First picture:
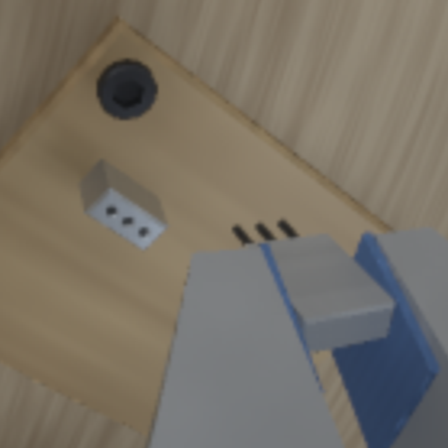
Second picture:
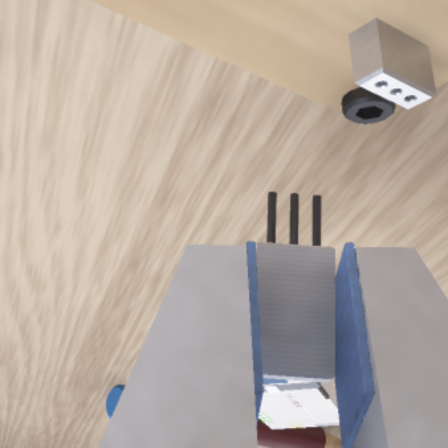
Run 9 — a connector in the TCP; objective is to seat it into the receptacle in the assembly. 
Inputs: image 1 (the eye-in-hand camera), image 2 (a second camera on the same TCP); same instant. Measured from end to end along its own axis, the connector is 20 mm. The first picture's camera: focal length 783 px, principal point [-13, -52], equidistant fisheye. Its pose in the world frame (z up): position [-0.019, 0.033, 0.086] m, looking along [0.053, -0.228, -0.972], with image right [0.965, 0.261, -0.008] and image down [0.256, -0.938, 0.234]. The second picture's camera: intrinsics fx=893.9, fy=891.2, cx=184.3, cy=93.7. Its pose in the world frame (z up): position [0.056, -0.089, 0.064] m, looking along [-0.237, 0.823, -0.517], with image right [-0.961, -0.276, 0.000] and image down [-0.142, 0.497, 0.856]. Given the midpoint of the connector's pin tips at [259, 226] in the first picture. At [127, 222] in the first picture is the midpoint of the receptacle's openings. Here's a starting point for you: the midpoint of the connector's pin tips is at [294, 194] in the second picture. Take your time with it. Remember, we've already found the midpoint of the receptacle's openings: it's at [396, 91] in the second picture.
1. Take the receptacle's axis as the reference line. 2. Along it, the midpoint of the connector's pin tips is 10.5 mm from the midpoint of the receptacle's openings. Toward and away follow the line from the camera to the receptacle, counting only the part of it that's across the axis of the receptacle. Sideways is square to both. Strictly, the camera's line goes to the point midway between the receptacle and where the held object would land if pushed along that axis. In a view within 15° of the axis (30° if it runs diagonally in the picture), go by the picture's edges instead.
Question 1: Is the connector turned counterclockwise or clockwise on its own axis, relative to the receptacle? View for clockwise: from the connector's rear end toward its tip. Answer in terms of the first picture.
Counterclockwise
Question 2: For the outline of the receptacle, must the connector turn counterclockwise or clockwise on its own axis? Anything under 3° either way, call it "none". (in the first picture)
Clockwise
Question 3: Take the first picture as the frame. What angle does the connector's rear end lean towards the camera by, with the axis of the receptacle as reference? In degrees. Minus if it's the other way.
5
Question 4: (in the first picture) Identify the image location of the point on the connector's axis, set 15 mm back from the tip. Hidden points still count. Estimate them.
[322, 299]
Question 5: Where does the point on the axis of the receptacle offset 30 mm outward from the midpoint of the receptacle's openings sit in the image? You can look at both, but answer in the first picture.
[179, 414]
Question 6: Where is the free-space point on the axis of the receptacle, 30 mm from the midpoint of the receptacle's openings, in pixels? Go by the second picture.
[433, 352]
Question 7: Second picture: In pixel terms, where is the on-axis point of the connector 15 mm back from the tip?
[292, 327]
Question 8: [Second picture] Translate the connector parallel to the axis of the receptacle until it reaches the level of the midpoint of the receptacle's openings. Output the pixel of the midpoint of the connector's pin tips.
[289, 114]
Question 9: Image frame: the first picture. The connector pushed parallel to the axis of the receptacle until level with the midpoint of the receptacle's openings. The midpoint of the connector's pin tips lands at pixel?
[232, 176]
